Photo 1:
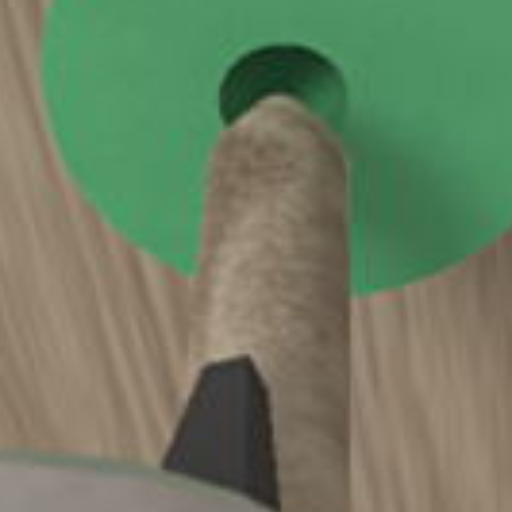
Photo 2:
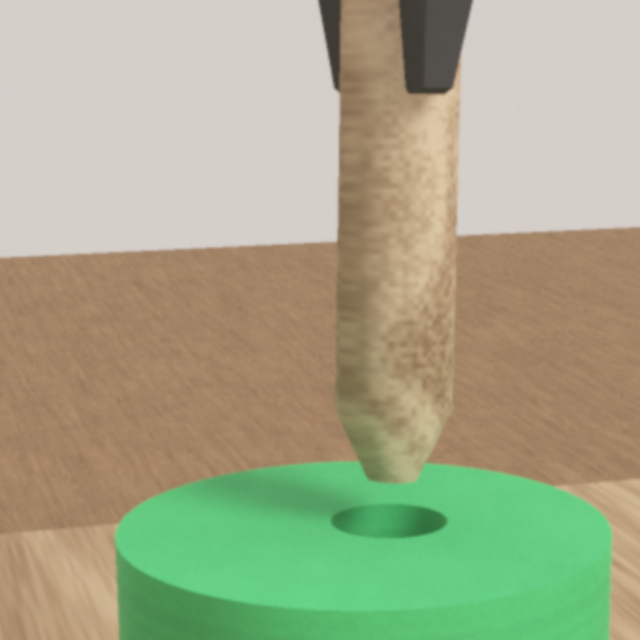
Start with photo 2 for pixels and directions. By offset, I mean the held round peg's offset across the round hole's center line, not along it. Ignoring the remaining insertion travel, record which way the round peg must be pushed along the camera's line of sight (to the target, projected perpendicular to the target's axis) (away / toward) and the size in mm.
Away, 1 mm

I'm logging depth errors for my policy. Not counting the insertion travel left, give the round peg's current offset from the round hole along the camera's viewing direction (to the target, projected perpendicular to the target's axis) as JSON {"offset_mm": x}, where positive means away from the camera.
{"offset_mm": -1}

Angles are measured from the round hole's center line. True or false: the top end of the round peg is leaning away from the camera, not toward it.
True

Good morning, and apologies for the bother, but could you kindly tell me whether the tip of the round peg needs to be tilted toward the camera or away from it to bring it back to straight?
Away

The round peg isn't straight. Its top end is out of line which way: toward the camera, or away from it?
away
